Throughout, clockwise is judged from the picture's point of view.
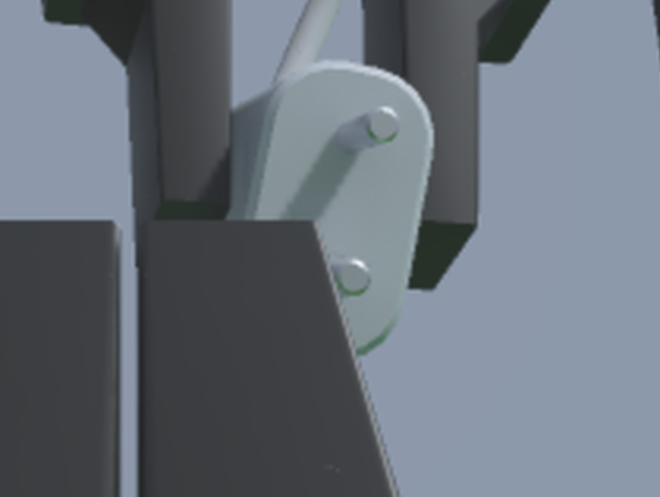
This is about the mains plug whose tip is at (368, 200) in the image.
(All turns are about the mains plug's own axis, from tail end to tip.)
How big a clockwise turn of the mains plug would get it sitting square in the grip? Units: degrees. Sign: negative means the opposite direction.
-7
